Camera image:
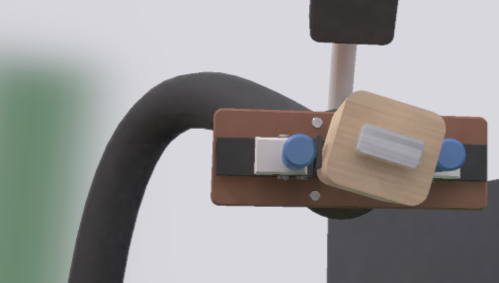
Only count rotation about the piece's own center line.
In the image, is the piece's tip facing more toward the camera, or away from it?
toward

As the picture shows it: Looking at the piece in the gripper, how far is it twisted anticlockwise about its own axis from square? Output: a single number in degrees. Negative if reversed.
-15.2
